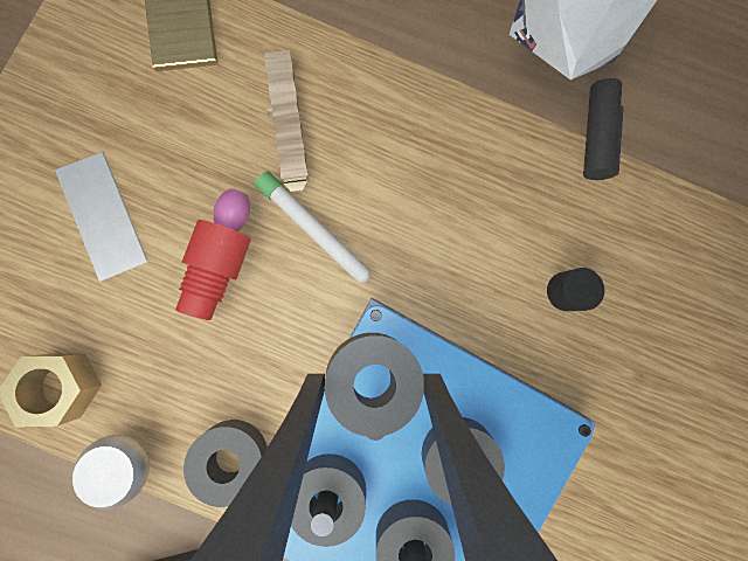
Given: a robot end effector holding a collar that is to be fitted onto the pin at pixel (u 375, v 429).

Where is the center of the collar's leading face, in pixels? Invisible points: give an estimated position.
[371, 378]
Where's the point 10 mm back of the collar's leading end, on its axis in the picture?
[373, 383]
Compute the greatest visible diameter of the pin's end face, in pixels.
23 px
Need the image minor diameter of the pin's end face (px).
23 px
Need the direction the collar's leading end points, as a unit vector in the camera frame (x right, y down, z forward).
[-0.10, 0.04, 0.99]
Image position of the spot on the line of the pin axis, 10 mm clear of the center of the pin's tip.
[375, 438]
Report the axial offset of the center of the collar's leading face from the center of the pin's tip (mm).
9.5 mm
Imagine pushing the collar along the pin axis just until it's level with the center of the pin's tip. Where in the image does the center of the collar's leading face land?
[371, 372]
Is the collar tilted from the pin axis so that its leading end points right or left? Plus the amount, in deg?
left, 6 degrees
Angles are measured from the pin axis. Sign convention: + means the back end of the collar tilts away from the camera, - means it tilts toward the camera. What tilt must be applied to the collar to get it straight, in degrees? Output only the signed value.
+3
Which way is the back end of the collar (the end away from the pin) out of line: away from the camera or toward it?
Toward it
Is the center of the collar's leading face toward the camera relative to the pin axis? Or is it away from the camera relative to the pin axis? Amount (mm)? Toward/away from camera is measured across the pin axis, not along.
toward, 24.2 mm
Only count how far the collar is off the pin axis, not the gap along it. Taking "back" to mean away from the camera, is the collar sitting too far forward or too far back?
too far forward
